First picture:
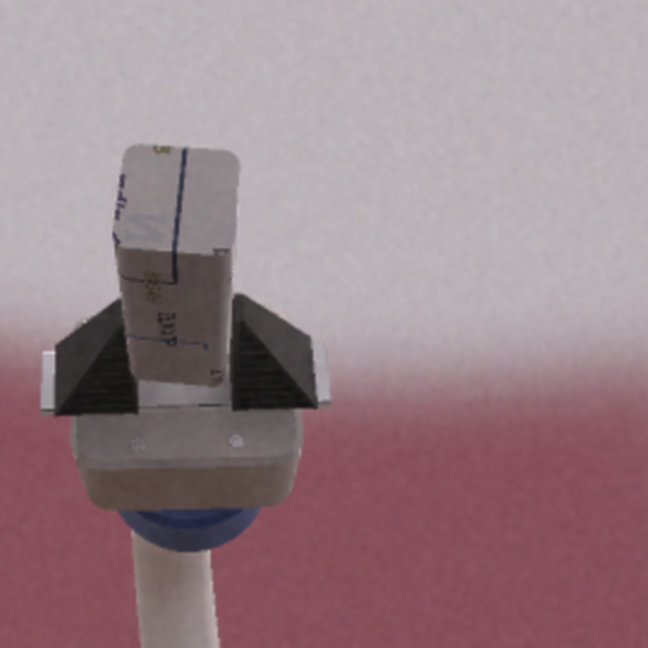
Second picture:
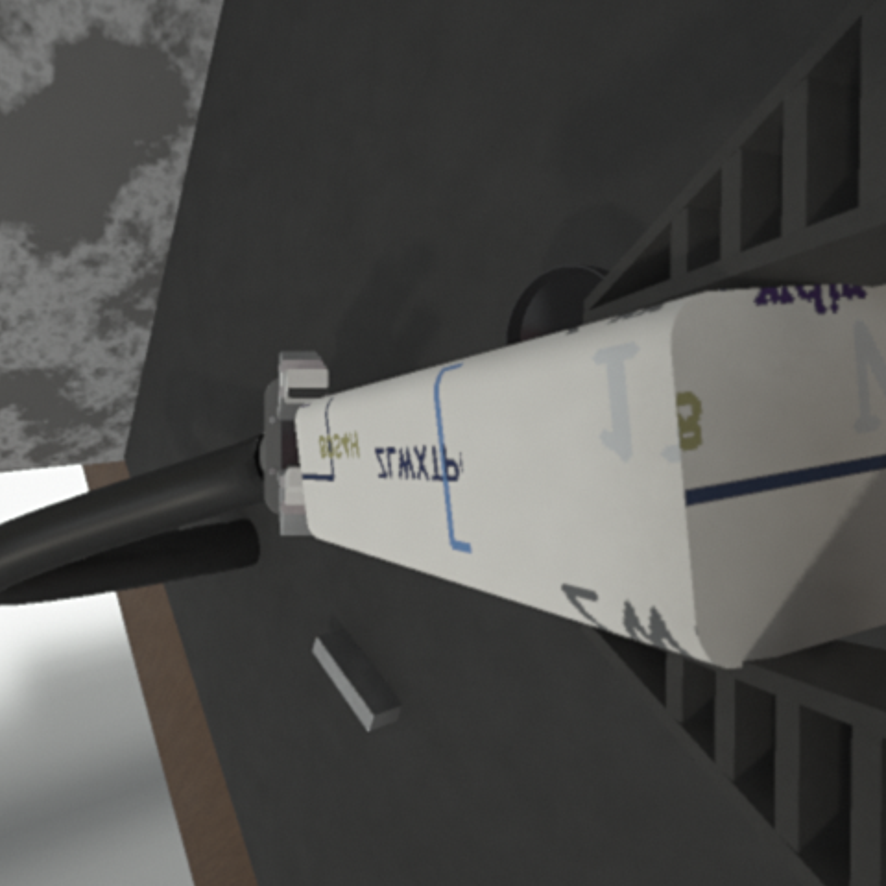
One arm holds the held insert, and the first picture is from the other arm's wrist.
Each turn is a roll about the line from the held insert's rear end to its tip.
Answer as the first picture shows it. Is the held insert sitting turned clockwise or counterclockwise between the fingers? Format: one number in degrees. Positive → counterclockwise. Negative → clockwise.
-7

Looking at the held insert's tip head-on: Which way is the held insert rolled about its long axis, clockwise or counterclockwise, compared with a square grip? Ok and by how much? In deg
7° clockwise

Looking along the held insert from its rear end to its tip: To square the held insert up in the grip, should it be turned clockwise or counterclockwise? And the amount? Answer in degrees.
7° clockwise

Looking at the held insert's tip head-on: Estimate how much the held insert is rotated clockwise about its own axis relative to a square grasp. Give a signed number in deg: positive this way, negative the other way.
7
